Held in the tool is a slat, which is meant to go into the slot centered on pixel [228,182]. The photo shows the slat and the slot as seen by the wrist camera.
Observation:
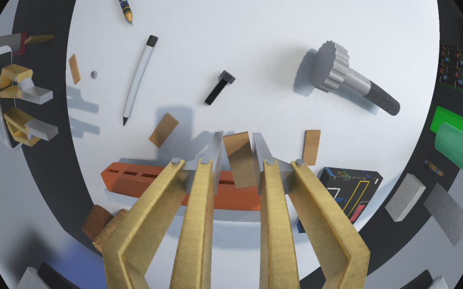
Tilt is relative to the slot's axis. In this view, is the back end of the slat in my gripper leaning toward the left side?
Yes

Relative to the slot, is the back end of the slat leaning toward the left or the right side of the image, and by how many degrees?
Toward the left side, 12 degrees

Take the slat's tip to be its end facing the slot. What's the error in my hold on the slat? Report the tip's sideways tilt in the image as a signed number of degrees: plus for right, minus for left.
12°

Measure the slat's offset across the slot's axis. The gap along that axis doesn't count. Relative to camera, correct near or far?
Far

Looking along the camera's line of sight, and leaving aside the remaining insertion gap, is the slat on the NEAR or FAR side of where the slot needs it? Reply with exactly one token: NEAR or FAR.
NEAR

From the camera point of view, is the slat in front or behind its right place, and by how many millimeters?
In front, 13 mm

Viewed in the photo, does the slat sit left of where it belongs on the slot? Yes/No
No

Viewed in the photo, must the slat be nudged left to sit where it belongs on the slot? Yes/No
Yes
